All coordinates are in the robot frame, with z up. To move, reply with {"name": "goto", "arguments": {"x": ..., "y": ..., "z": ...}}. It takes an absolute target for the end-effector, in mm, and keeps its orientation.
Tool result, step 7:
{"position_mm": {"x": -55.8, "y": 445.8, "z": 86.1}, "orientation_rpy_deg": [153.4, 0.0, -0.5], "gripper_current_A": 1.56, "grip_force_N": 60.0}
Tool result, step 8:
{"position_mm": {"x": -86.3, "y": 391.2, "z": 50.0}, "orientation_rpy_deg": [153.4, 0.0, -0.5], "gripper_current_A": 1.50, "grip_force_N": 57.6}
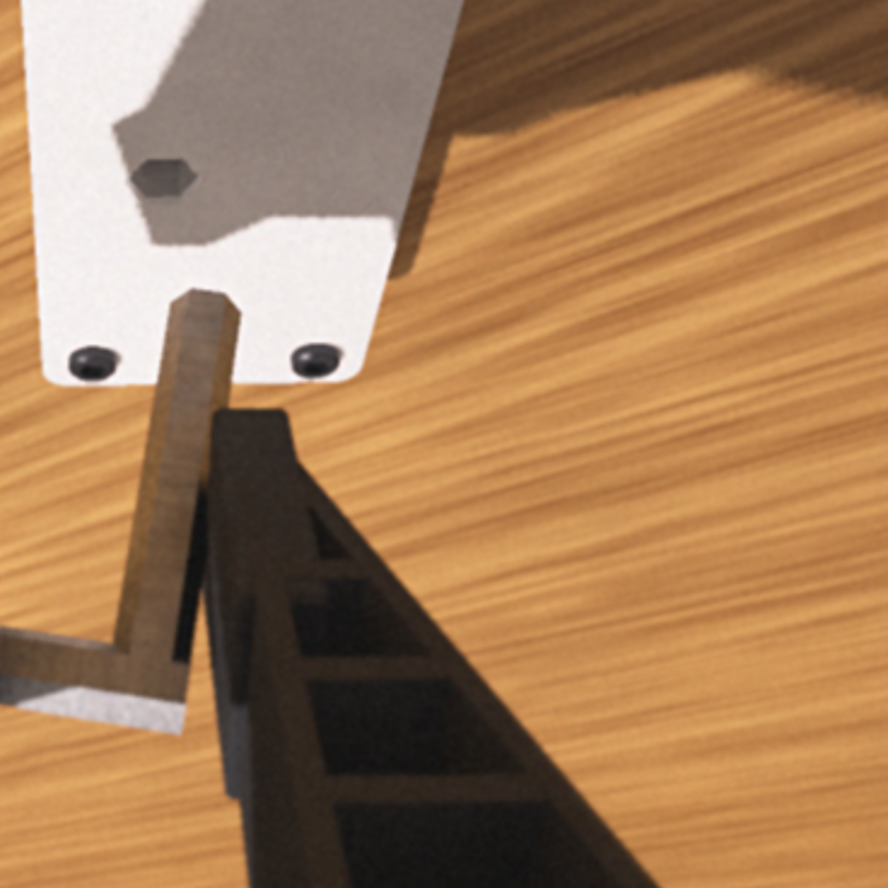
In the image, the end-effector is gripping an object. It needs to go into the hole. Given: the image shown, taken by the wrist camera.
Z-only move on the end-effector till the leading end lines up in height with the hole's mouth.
{"name": "goto", "arguments": {"x": -86.3, "y": 391.2, "z": 33.3}}

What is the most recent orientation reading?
[153.4, 0.0, -0.5]
